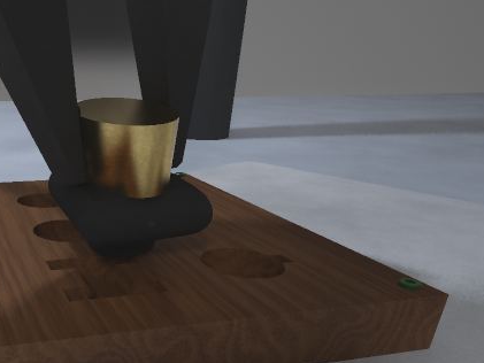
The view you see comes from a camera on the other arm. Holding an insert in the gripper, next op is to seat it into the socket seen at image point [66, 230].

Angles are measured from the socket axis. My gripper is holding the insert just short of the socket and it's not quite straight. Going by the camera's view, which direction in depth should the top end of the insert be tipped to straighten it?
Away from the camera
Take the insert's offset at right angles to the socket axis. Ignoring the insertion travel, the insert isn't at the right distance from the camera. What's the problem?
It's too close to the camera.
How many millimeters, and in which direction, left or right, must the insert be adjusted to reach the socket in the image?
16.5 mm, left
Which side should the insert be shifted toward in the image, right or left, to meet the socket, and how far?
Left, 16.5 mm
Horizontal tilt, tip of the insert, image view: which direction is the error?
Right
